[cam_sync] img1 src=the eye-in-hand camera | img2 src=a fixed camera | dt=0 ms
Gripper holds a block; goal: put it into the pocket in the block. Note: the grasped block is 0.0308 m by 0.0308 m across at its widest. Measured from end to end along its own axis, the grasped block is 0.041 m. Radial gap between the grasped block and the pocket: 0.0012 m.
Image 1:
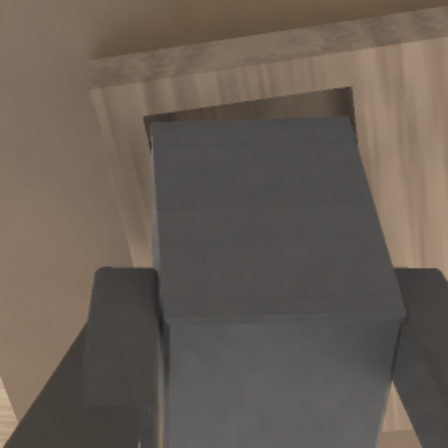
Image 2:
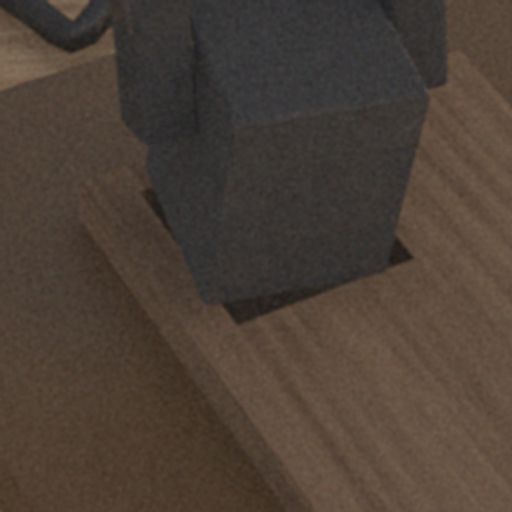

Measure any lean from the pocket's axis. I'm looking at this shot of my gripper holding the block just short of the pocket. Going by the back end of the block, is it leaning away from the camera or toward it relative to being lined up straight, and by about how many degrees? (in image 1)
Away from the camera, 3°
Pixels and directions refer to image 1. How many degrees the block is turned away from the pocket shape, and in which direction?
10° clockwise
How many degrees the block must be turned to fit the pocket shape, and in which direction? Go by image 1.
10° counterclockwise
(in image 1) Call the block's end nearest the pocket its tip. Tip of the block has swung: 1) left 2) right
1
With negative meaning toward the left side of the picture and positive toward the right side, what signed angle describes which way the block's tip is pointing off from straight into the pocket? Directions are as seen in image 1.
-2°
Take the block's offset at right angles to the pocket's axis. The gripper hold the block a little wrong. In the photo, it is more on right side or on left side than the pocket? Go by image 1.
Left side
